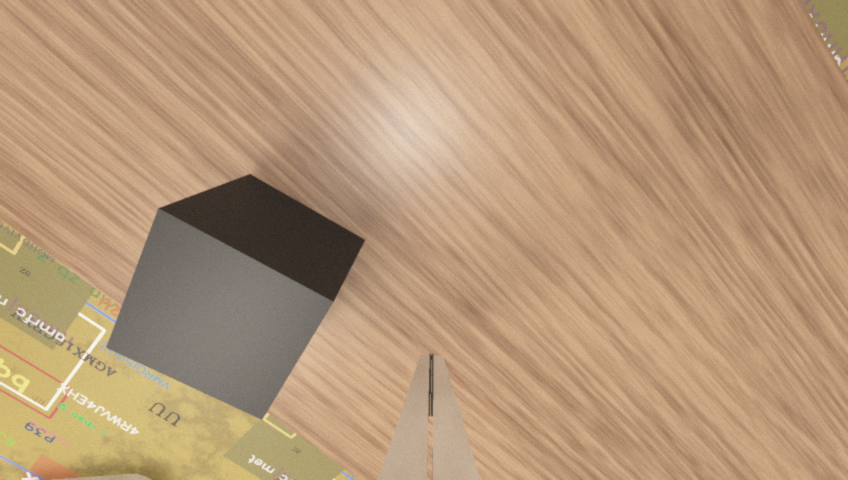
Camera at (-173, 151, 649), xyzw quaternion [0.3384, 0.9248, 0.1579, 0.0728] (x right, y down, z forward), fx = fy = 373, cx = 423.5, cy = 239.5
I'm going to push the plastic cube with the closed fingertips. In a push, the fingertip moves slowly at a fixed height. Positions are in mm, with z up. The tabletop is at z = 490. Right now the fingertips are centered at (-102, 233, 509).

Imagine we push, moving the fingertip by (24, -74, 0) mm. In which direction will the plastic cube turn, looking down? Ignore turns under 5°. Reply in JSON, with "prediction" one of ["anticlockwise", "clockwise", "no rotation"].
{"prediction": "no rotation"}

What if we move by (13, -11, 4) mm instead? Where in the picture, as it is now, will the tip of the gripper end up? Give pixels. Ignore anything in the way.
(392, 368)
